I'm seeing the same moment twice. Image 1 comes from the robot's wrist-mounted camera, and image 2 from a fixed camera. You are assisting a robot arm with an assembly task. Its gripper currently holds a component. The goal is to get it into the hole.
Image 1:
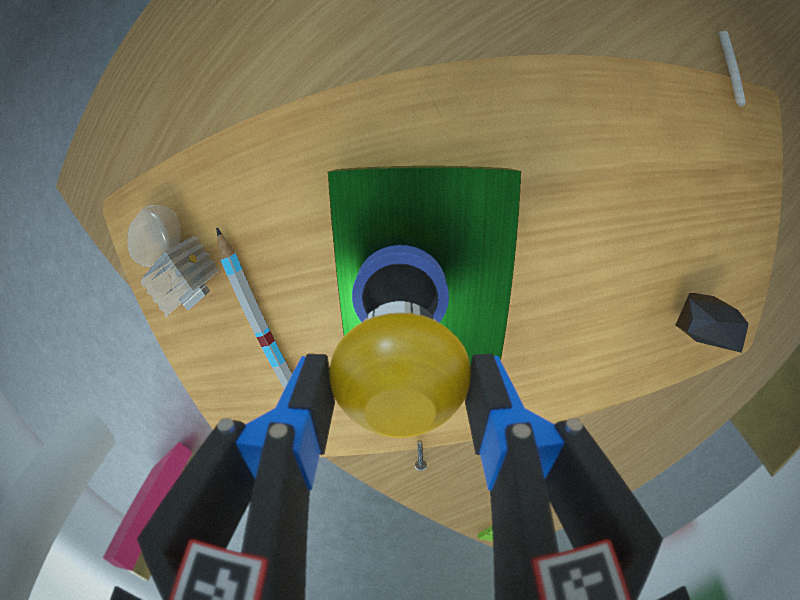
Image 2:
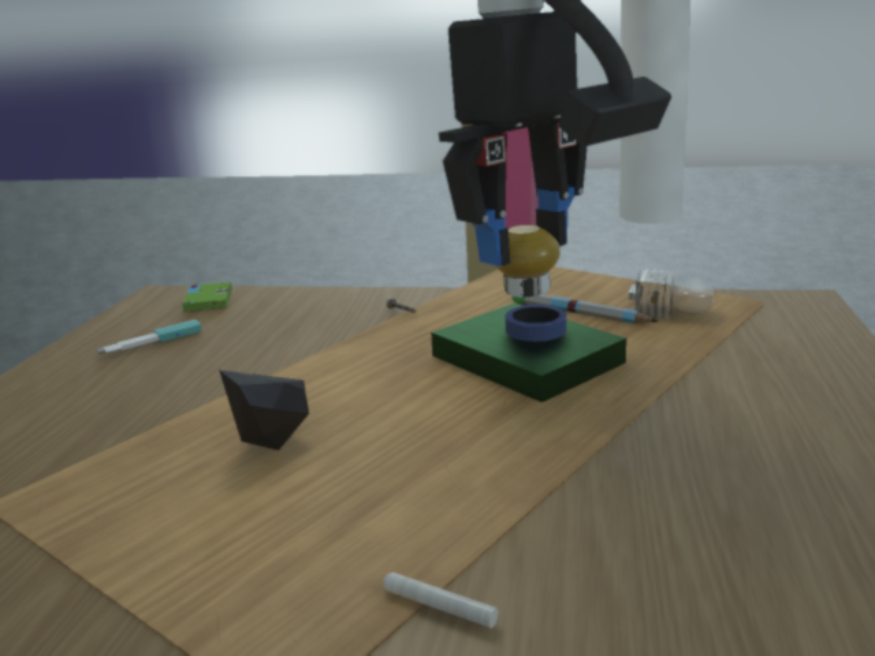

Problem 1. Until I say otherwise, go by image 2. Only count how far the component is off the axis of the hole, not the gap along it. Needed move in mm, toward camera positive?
5.1 mm

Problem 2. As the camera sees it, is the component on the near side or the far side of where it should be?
the far side

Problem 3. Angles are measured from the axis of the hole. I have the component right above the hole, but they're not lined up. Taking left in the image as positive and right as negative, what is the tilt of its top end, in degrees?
2°

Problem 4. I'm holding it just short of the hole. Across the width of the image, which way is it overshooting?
To the left.

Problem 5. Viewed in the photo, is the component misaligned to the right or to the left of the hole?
Left
